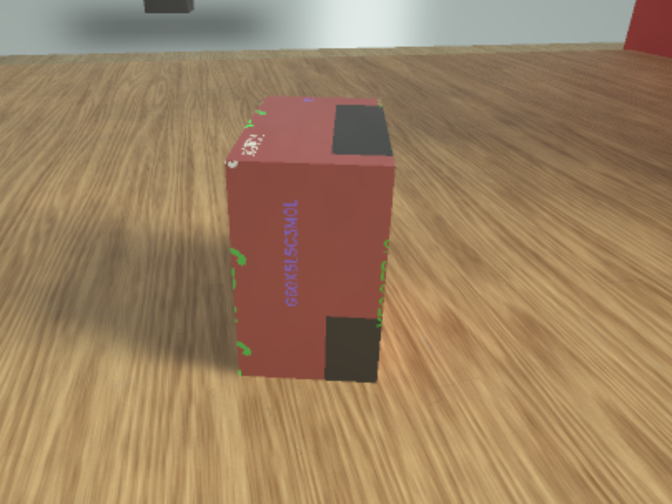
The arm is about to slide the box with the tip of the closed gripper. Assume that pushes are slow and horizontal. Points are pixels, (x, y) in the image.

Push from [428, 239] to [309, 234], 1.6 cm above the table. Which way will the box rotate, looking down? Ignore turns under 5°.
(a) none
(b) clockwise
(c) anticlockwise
c
